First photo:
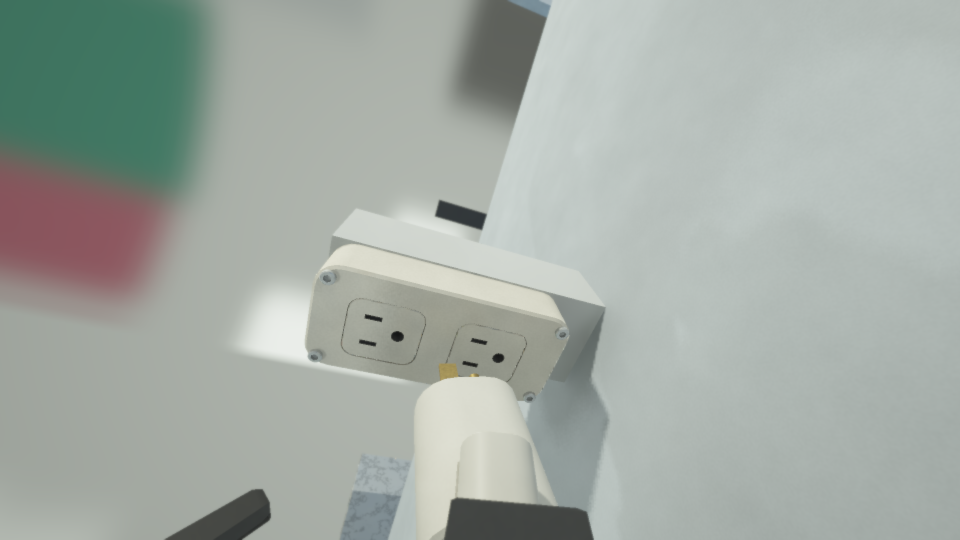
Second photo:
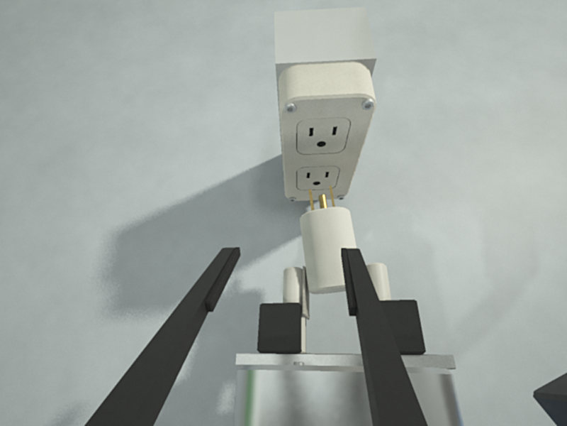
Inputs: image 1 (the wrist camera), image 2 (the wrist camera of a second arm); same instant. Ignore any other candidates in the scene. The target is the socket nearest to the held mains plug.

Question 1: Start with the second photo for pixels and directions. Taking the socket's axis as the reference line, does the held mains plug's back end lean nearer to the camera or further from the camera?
Further

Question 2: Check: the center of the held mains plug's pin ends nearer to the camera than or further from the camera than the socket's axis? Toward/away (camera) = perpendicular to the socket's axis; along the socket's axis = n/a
Nearer

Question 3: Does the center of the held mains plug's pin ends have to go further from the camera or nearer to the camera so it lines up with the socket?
Further

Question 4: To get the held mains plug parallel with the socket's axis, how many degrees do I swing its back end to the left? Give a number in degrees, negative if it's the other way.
3

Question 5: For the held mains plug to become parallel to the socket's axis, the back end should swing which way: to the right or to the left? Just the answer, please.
Left

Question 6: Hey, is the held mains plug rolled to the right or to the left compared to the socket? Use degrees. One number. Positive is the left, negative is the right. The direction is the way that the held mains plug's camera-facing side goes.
10

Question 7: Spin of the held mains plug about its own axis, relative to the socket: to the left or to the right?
Left

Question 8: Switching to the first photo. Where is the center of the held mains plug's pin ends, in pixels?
(458, 377)

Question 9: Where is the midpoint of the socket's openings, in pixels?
(485, 355)

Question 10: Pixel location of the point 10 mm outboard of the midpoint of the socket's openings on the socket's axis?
(487, 371)

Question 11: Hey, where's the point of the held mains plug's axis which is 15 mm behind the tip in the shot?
(464, 407)

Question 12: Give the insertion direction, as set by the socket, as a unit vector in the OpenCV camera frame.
[-0.07, -0.43, 0.90]

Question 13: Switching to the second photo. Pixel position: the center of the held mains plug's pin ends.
(321, 192)

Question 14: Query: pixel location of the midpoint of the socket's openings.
(317, 179)

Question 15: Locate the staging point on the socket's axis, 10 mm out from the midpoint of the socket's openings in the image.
(318, 191)

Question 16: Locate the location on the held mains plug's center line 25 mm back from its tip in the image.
(326, 230)

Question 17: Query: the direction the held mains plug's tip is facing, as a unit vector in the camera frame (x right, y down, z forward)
[-0.10, -0.94, 0.33]

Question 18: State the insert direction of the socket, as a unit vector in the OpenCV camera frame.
[-0.03, -0.91, 0.42]

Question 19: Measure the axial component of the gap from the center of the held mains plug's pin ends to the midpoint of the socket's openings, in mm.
17

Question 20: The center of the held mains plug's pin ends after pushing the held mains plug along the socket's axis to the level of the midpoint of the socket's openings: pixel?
(318, 168)

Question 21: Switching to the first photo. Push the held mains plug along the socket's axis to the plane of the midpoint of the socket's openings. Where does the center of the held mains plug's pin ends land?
(458, 348)
